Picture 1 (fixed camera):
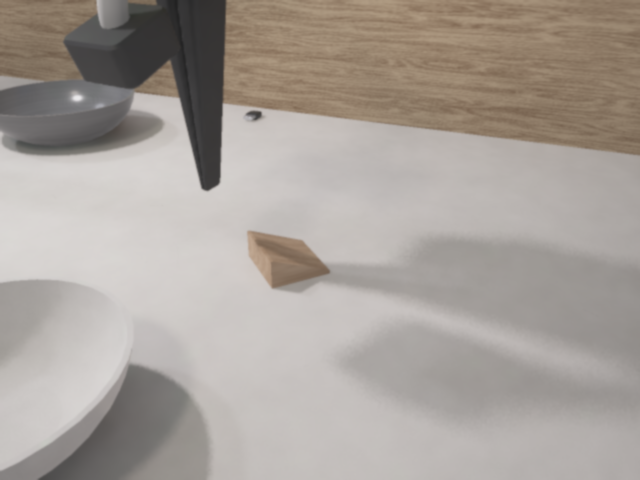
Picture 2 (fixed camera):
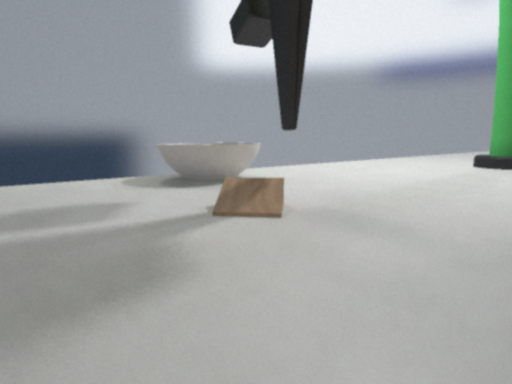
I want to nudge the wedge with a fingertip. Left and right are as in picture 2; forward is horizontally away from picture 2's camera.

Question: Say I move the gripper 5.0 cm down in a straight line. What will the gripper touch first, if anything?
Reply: Nothing
